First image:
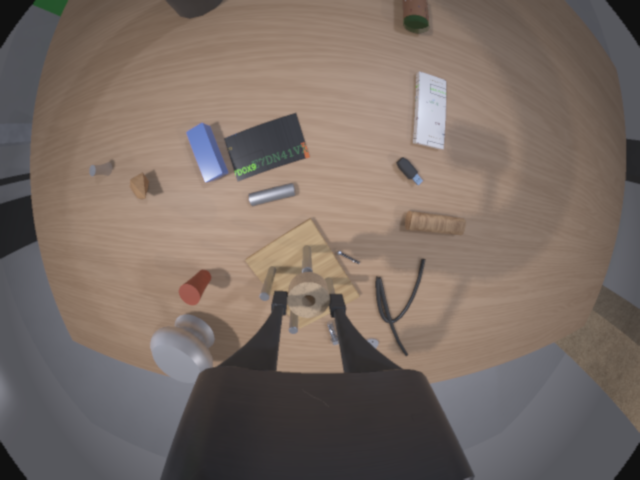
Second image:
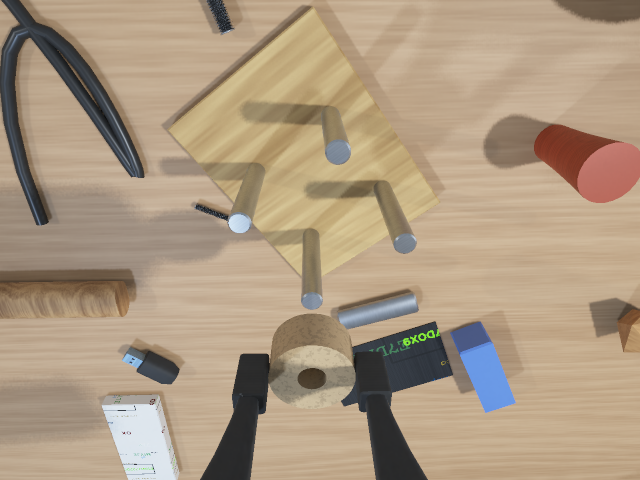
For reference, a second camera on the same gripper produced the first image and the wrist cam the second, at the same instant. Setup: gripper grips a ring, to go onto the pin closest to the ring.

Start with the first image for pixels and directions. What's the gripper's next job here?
Shift the ring 1.2 mm nearer to the camera. Then guide it straight on.
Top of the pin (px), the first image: (307, 272)
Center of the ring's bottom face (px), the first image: (308, 289)
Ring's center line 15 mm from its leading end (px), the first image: (308, 299)
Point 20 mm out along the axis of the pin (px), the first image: (307, 282)
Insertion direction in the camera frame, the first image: [-0.06, -0.31, 0.95]
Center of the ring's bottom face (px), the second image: (311, 344)
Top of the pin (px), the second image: (311, 302)
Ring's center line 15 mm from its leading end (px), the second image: (312, 373)
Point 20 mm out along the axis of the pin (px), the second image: (312, 331)
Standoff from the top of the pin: 28.7 mm
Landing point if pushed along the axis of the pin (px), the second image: (311, 299)
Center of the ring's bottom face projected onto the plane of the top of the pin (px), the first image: (307, 273)
